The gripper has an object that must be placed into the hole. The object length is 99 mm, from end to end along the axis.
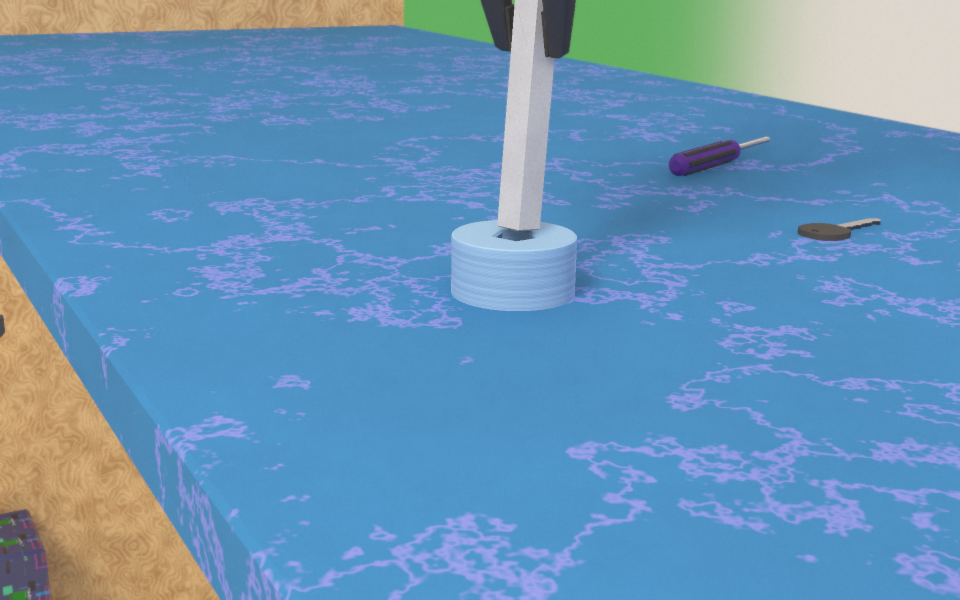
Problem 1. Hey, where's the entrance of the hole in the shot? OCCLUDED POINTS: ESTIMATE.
[515, 234]
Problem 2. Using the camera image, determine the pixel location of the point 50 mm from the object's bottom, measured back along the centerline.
[529, 95]
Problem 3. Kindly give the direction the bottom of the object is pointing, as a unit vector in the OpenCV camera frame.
[-0.07, 0.97, 0.25]
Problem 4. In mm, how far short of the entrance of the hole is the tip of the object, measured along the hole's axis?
1.8 mm
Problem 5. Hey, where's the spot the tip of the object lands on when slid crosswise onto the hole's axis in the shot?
[516, 230]
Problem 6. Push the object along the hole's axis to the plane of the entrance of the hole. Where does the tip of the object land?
[518, 231]
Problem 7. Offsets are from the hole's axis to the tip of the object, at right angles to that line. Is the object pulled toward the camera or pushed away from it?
pushed
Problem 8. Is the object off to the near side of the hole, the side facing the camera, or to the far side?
far
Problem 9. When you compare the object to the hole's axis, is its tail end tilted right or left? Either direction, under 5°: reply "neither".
neither
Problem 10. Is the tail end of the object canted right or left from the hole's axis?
right
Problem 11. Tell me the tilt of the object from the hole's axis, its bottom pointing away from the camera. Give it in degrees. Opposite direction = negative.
-3
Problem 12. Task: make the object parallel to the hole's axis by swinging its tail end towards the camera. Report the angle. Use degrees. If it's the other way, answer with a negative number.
3
